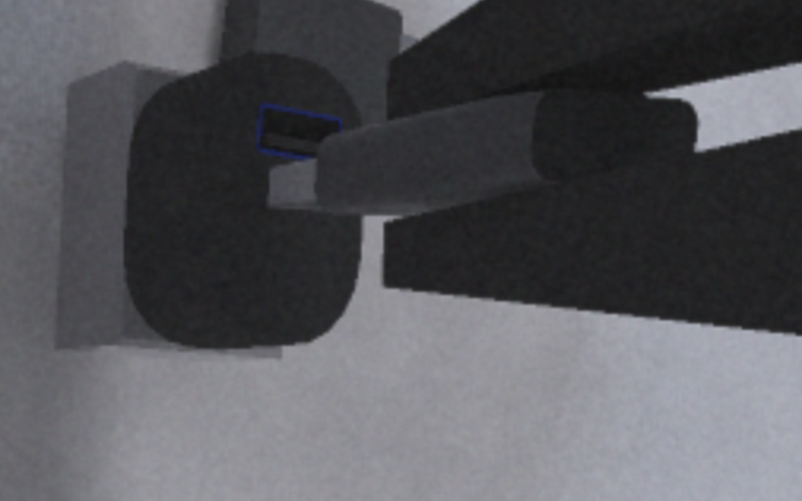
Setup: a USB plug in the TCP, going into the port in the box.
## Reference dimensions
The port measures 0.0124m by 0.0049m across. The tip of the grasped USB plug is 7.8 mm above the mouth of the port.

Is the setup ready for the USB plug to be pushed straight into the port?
No. Tilt the USB plug's rear end 10° farther from the camera, pivoting on its tip. Roll it 3° clockwise, as seen from its rear end. Shift the USB plug 6.5 mm up in the image and 7.4 mm farther from the camera. Then slide it straight in.
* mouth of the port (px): (300, 134)
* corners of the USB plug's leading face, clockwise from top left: (269, 166), (362, 172), (358, 212), (266, 208)
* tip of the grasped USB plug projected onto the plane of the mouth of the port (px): (264, 200)
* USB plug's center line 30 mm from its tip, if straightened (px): (572, 133)
